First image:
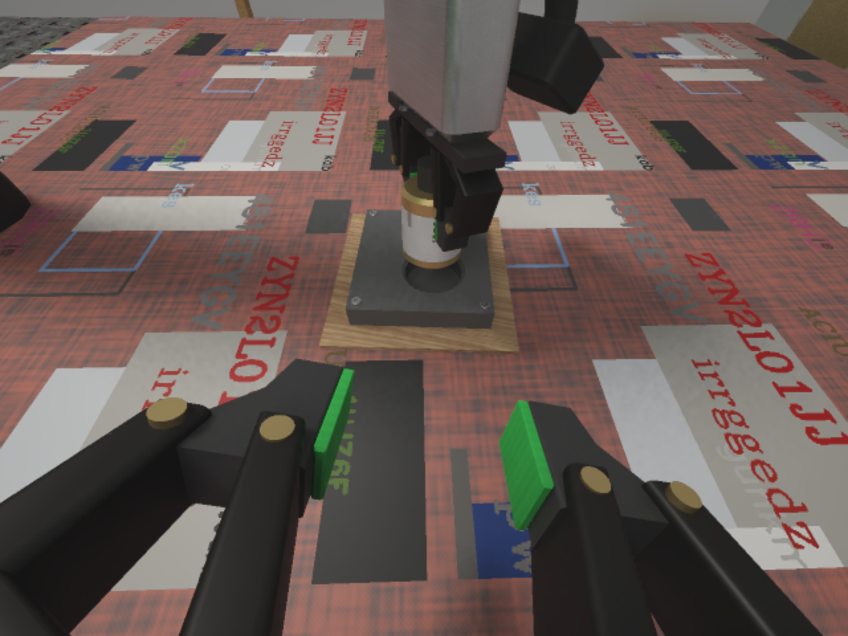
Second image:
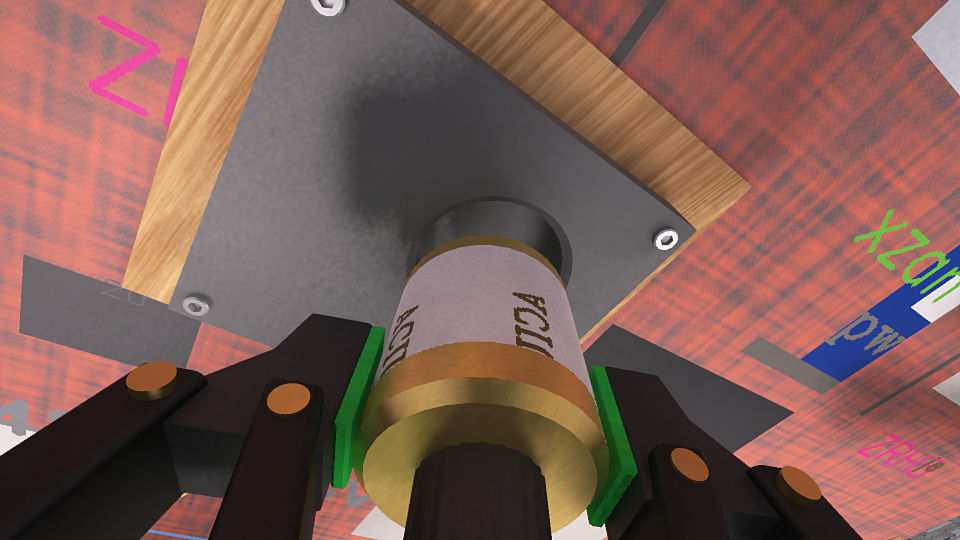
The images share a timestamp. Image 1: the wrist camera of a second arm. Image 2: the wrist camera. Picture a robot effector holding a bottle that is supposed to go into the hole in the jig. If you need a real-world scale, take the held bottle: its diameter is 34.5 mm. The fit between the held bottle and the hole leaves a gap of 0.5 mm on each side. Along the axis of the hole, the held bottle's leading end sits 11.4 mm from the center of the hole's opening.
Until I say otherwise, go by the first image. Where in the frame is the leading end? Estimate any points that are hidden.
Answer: (431, 253)
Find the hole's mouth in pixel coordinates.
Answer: (433, 269)
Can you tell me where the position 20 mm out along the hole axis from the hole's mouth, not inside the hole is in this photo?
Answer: (434, 244)
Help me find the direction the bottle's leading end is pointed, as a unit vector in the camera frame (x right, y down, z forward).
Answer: [-0.02, 0.68, 0.73]
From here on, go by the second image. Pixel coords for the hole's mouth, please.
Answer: (490, 272)
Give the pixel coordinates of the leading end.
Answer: (484, 303)
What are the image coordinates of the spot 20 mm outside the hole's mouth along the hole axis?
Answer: (499, 330)
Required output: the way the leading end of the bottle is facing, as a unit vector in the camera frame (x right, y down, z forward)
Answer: [0.03, -0.50, 0.86]
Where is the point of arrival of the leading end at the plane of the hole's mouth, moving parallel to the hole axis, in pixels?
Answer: (480, 273)
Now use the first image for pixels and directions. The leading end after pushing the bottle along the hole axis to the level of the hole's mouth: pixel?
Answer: (431, 267)
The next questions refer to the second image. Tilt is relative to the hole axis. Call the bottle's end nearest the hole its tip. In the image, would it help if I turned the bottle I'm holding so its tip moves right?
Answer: No
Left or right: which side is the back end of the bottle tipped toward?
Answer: Left
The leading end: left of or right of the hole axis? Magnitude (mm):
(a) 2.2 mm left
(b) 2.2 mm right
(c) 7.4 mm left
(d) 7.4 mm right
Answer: a
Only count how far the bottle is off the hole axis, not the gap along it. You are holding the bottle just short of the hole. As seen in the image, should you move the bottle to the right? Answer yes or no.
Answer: Yes
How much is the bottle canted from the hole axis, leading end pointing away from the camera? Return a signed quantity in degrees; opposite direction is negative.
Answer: 5
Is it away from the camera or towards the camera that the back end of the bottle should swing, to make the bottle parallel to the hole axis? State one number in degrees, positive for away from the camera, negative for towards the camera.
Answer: 5
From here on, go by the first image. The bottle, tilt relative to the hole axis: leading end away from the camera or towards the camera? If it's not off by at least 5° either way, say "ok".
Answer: Towards
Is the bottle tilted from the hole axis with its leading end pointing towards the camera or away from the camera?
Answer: Towards
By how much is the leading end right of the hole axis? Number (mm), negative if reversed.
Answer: -1.3
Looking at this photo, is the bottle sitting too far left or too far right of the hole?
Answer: It's sitting too far left.
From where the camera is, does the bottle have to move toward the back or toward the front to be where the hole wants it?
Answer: front
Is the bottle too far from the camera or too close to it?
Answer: Too far from the camera, by 1.8 mm.
